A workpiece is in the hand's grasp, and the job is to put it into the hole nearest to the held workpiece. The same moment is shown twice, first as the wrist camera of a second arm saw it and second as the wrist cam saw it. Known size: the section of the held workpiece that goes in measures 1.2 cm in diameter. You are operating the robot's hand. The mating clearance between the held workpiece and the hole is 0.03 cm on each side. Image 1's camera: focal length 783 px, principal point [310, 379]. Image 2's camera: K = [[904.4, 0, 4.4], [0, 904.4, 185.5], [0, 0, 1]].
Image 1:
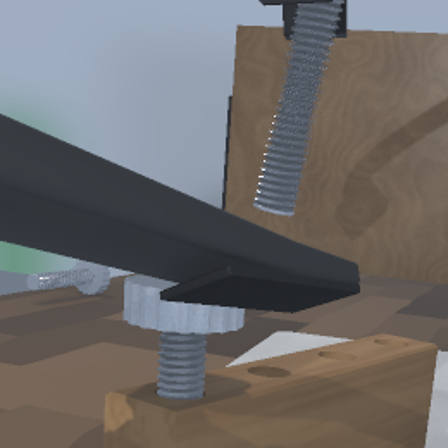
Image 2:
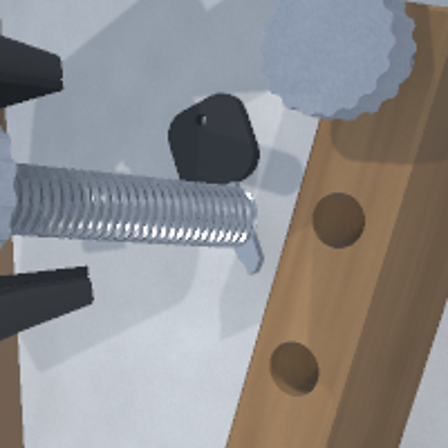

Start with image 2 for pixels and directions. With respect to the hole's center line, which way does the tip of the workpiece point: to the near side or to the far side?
near side
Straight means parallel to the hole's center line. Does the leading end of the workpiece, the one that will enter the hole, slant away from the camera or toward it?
toward
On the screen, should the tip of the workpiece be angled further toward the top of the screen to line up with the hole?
Yes
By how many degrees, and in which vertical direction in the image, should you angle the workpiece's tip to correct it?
3° up
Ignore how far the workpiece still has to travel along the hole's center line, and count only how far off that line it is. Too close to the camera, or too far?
Too close.
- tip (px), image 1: [273, 210]
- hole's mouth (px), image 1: [269, 371]
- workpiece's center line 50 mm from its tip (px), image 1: [317, 14]
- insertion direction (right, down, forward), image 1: [-0.09, 0.97, 0.24]
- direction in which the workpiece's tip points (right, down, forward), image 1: [-0.24, 0.91, 0.33]
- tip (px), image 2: [235, 217]
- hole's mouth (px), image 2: [337, 220]
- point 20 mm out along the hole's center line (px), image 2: [292, 220]
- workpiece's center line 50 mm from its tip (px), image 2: [18, 199]
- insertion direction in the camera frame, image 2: [0.73, 0.03, 0.68]
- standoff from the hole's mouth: 45 mm
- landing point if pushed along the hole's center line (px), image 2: [348, 218]
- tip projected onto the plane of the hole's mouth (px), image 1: [260, 370]
